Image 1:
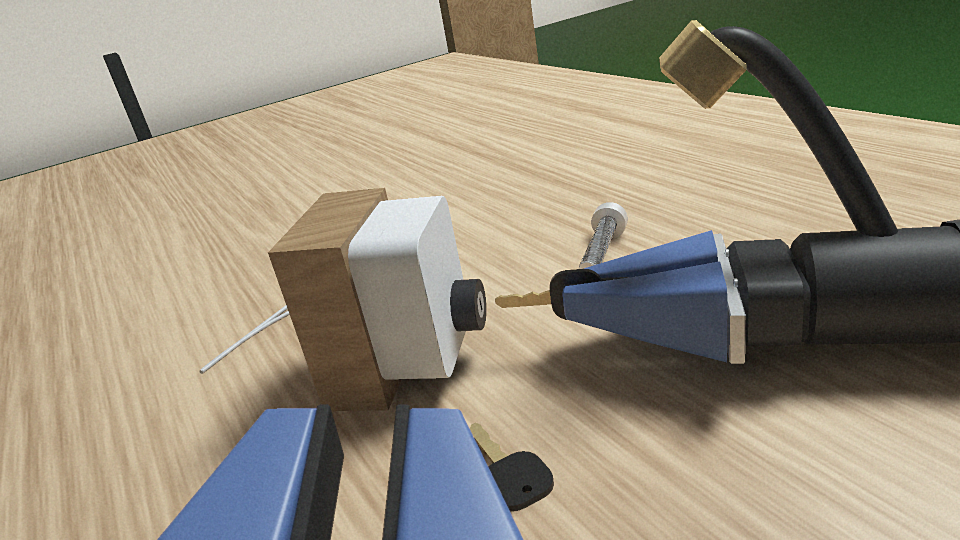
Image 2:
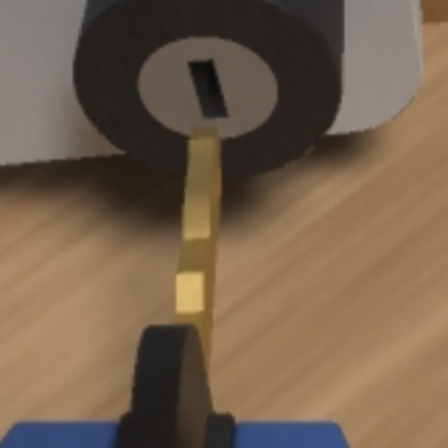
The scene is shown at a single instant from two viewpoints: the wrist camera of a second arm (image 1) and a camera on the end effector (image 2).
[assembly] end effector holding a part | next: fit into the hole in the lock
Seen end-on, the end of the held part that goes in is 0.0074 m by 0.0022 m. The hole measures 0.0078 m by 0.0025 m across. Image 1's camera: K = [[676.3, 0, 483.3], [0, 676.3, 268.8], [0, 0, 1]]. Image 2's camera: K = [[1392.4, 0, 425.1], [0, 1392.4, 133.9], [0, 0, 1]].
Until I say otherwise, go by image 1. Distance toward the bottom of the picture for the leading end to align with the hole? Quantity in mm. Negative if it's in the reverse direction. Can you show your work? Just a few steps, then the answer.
Leading end at (495, 300), hole at (480, 304)
Gap along the axis ≈ 7.7 mm
Pushed straight in, it lands at (480, 301)
Its miss has a component of 2.8 px toward the top of the picture
Scale that way ≈ 1.99 px/mm
Offset = 2.8 / 1.99 = 1.4 mm
=> 1.4

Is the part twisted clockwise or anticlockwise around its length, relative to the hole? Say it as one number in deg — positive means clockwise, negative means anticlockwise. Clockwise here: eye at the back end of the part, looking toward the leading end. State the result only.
6

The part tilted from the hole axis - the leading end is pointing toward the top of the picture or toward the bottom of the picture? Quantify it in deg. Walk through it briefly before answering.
Leading end at (495, 300)
30 mm back along its center line: (555, 296)
If it were straight, that would be at (555, 297)
The difference has a component of 1.4 px toward the top of the picture
At about 2.03 px/mm, that's 1.4 / 2.03 = 0.7 mm
Its back end leans asin(0.7 / 30) = 1° that way, so its leading end points toward the bottom of the picture
=> down, 1°
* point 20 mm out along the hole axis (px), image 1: (519, 302)
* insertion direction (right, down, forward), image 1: [-0.97, 0.06, 0.22]
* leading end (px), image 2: (206, 135)
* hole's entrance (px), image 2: (208, 89)
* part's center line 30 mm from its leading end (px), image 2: (186, 405)
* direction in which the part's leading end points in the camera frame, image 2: [-0.06, -0.69, 0.72]
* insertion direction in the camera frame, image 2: [-0.03, -0.70, 0.71]
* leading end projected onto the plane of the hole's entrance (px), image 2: (213, 79)
